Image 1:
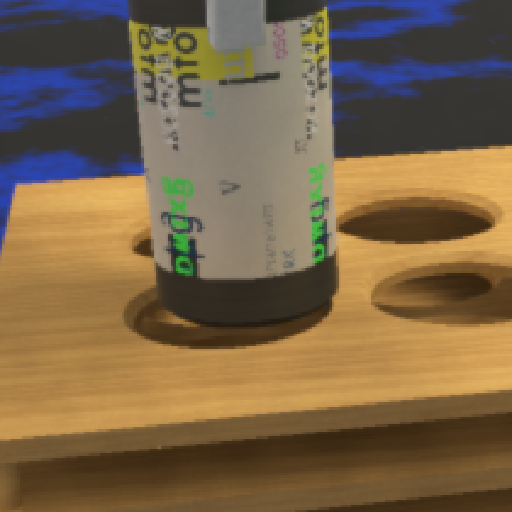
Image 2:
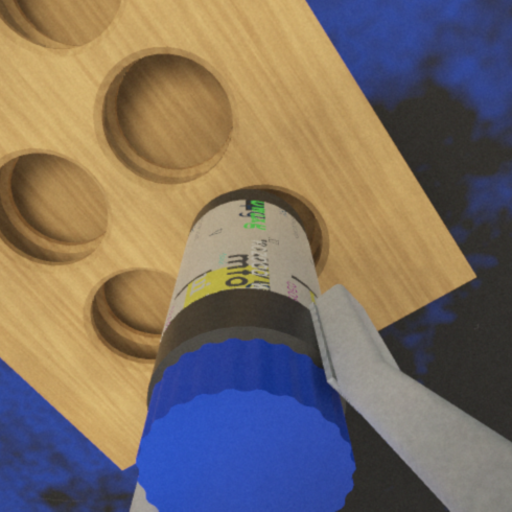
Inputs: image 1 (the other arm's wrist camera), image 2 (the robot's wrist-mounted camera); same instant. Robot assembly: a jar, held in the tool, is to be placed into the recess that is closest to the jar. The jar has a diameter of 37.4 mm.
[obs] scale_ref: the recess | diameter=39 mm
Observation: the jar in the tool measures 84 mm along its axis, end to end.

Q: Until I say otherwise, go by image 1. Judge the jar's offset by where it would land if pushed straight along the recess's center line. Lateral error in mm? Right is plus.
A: 4.5 mm

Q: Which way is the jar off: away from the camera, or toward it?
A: away

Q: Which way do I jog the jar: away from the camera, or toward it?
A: toward
